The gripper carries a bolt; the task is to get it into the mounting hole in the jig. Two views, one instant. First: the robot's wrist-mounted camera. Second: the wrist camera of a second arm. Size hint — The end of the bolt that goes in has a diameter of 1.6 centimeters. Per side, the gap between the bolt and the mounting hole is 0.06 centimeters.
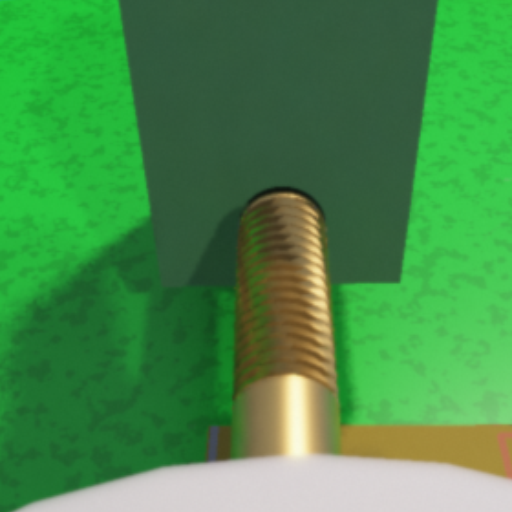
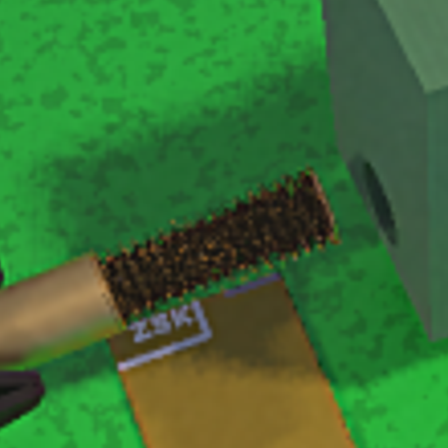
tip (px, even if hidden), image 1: [281, 228]
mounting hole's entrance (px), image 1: [281, 226]
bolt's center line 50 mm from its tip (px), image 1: [286, 449]
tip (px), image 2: [325, 203]
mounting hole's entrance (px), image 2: [380, 204]
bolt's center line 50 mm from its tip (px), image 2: [74, 304]
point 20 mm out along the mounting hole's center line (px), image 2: [282, 240]
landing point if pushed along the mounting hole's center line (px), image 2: [378, 184]
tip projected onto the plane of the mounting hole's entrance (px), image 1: [281, 196]
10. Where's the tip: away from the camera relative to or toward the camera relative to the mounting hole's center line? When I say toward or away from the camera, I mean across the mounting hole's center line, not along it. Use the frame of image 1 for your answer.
toward
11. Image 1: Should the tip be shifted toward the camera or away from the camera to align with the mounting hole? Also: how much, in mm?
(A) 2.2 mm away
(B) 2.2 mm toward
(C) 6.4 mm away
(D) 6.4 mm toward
C
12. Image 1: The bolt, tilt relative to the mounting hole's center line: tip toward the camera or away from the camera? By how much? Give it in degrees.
toward, 4 degrees
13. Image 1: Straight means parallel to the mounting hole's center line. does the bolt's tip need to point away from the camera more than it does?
yes
